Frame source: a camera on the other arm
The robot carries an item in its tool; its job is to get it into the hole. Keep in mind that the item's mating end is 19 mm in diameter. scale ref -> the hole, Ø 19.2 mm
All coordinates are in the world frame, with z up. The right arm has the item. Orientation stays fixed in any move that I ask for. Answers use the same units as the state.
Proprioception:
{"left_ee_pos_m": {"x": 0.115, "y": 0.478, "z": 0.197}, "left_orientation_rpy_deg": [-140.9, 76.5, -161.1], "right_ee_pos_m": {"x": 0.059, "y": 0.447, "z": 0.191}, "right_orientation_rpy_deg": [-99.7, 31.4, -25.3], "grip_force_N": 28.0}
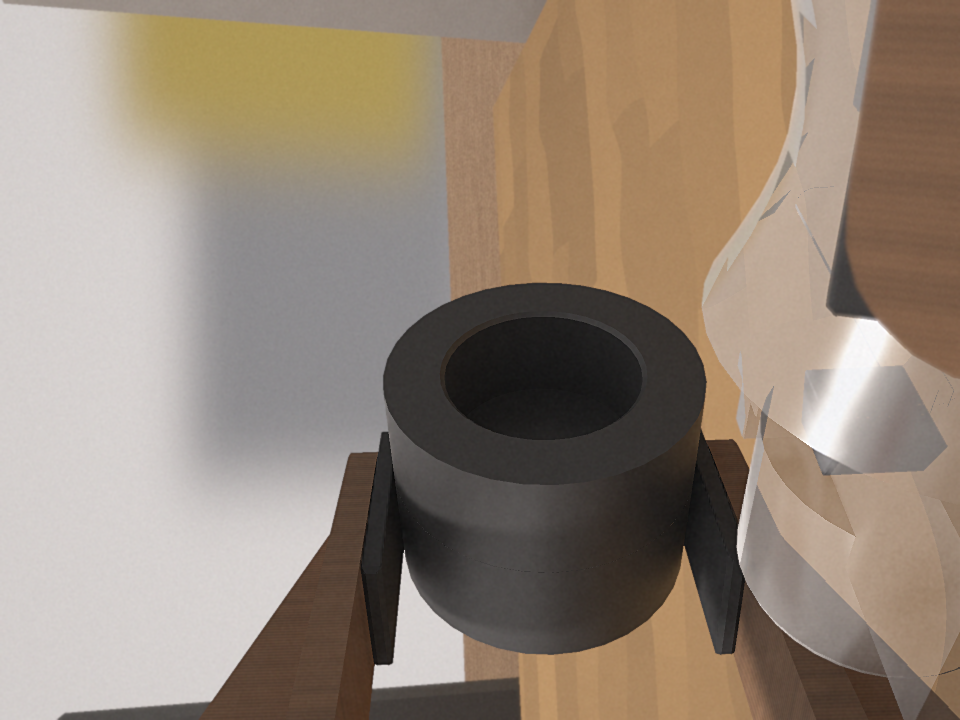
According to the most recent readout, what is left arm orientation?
[-140.9, 76.5, -161.1]
